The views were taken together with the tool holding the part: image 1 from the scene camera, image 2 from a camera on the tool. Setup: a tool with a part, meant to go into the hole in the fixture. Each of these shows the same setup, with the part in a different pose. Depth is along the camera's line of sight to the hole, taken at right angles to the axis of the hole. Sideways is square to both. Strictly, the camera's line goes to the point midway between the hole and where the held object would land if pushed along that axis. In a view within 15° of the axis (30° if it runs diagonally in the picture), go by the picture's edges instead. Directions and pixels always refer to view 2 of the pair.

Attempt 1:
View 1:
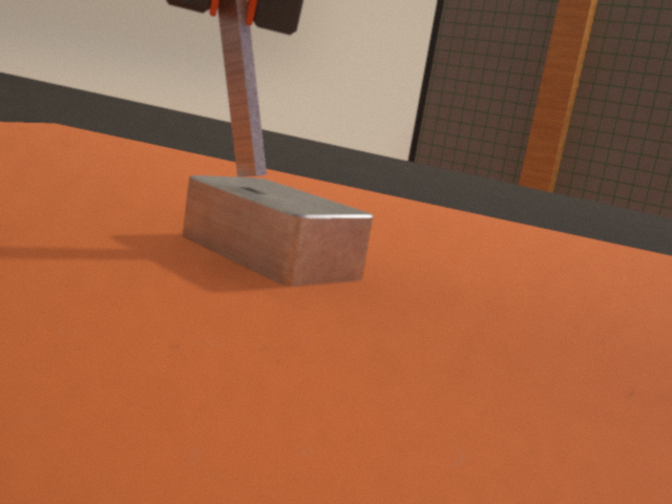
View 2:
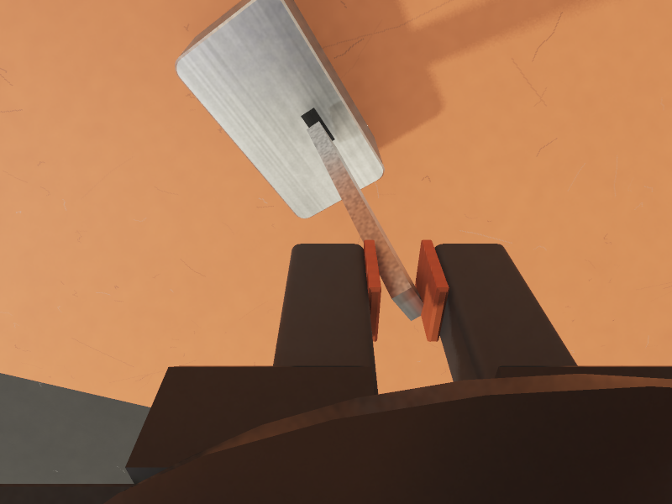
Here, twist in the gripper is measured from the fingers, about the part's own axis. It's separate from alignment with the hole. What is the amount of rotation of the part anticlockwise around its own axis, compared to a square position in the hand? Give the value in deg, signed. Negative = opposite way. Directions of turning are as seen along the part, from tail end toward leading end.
29

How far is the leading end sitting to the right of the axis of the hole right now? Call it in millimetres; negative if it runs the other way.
0.8

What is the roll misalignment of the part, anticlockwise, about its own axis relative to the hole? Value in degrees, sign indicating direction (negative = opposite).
-2

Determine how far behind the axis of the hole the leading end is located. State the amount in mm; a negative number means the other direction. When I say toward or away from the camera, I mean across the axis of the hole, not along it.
1.3
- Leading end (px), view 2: (322, 139)
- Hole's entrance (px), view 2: (318, 128)
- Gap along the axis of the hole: 4.2 mm

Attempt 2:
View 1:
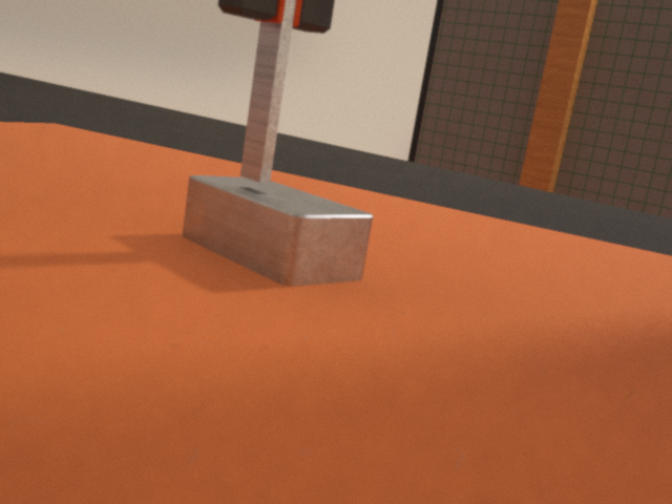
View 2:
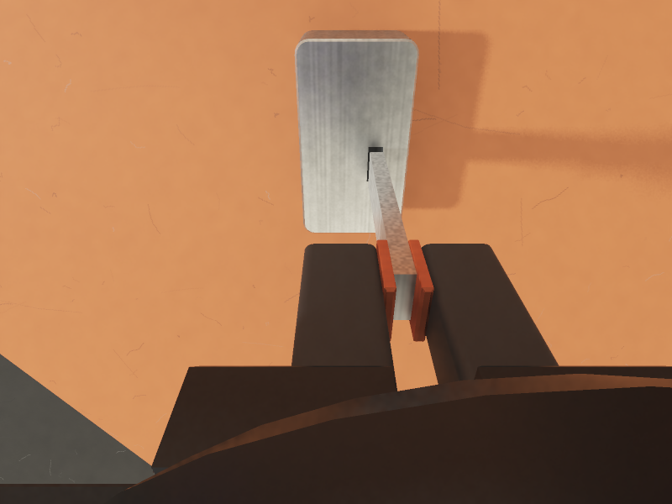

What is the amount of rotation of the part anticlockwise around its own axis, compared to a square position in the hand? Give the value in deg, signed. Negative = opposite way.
0

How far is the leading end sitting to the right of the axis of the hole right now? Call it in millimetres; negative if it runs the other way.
0.0

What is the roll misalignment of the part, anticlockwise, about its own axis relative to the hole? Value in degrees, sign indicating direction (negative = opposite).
0

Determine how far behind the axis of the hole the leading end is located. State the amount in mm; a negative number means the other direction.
0.0
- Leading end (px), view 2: (375, 169)
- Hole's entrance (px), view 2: (374, 164)
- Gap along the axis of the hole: 3.4 mm

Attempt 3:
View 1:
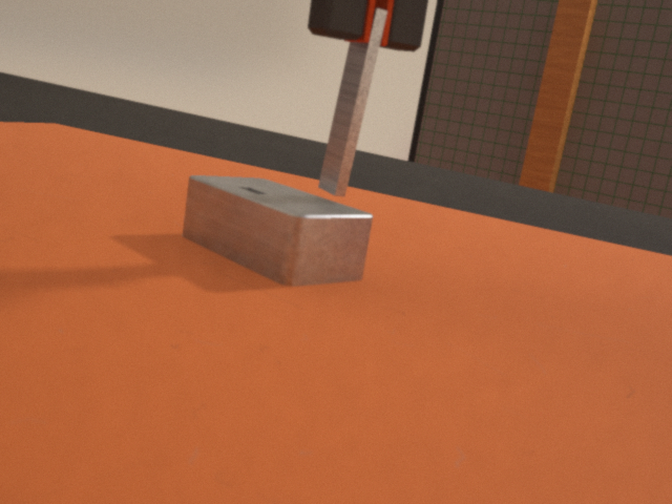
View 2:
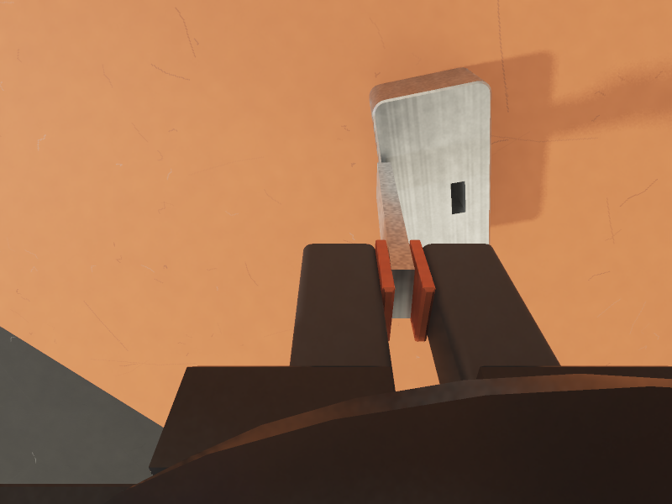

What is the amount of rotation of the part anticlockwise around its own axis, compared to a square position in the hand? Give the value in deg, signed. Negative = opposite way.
1

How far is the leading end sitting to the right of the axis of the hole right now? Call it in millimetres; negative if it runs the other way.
-18.2

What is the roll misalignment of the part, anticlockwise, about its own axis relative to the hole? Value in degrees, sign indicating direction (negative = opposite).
-10

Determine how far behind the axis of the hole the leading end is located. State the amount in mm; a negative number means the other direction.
-16.0
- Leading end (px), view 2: (383, 179)
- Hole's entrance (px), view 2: (458, 198)
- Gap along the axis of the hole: 2.5 mm

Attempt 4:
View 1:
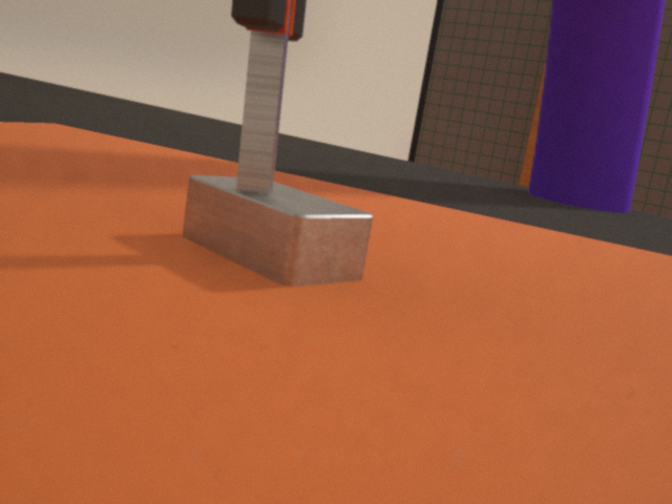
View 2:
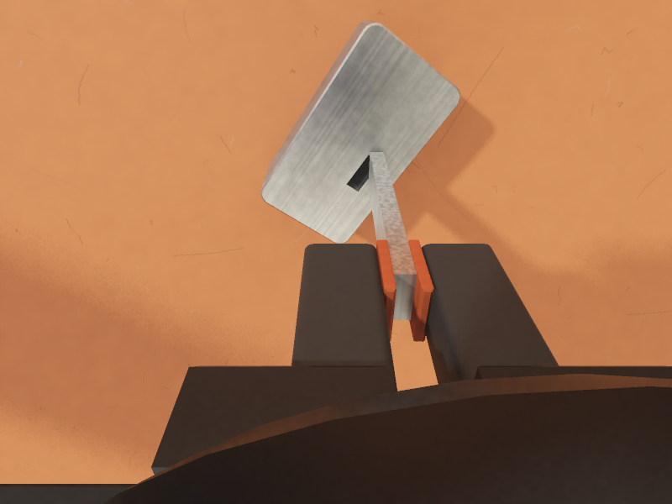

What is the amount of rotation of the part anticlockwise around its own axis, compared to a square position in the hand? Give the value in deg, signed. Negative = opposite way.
0

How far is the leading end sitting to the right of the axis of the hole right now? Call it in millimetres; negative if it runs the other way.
3.7

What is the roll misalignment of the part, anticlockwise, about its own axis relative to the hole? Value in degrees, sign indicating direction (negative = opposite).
35

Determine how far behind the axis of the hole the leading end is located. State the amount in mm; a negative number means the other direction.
-0.3
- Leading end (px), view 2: (375, 169)
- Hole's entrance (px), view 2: (363, 173)
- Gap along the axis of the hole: 0.5 mm

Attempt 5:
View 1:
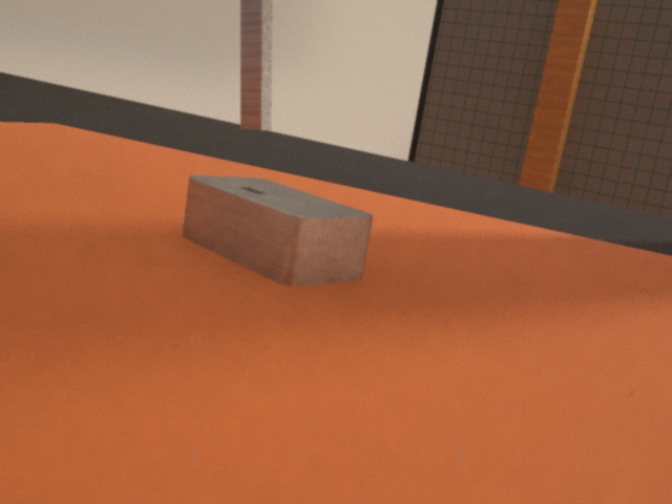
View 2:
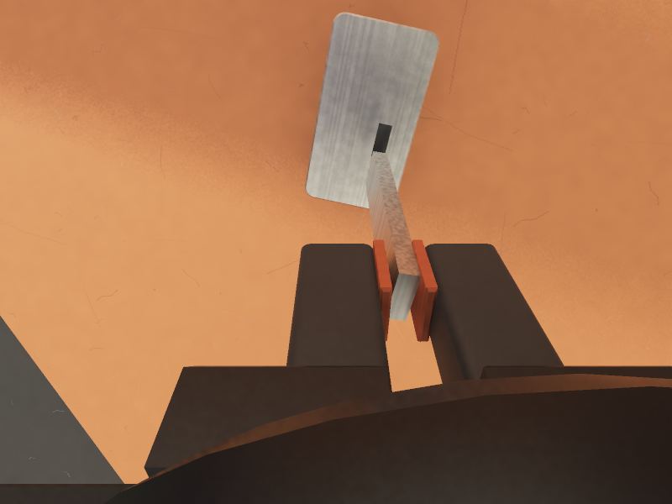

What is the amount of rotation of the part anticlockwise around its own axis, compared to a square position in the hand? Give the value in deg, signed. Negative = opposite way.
-9

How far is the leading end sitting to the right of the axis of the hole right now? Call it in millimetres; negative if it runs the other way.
-2.0

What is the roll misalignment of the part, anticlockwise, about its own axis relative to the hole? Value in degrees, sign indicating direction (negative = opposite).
2

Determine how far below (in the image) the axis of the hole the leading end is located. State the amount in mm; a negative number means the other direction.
4.1
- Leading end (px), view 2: (375, 169)
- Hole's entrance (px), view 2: (381, 141)
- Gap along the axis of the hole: 18.0 mm

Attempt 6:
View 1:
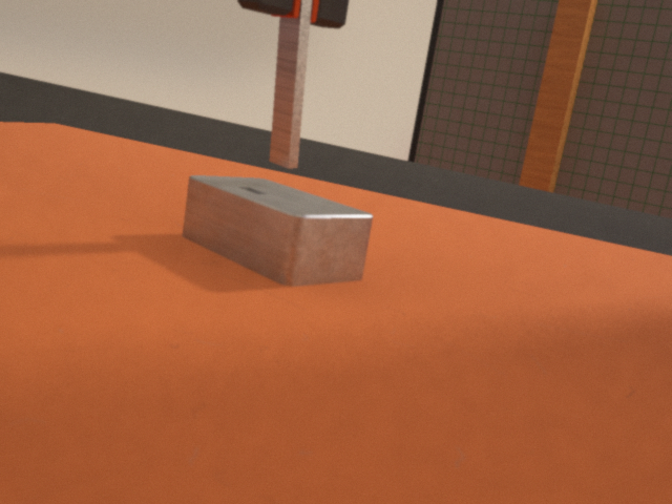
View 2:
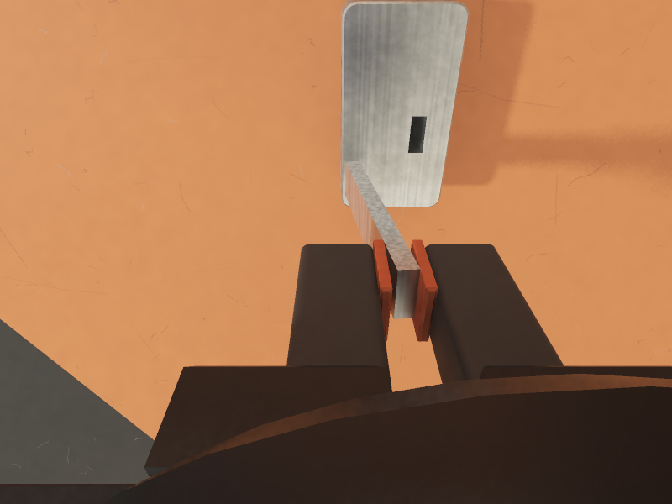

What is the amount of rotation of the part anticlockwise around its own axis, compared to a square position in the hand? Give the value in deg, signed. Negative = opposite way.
0

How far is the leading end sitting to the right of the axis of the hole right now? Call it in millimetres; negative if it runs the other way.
-20.9

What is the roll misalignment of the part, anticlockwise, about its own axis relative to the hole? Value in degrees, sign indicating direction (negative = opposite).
0

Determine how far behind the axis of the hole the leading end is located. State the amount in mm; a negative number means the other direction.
4.1
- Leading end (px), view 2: (352, 178)
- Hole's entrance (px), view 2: (417, 134)
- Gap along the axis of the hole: 7.0 mm
